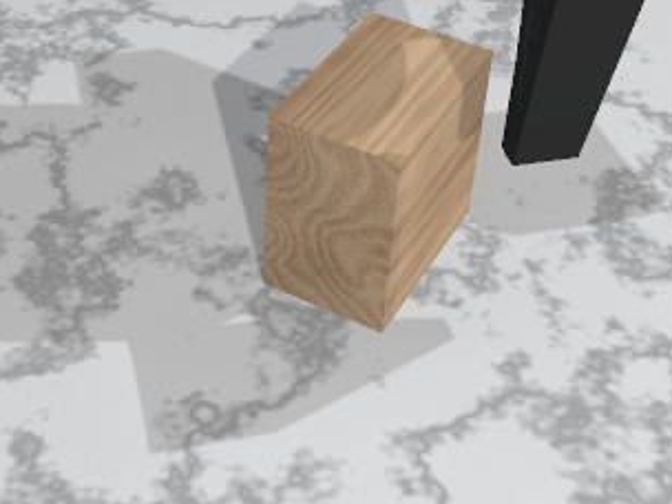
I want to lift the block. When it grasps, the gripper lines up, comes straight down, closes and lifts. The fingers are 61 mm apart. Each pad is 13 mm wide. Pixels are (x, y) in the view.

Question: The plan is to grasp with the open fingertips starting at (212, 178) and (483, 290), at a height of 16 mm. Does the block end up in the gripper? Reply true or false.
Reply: true
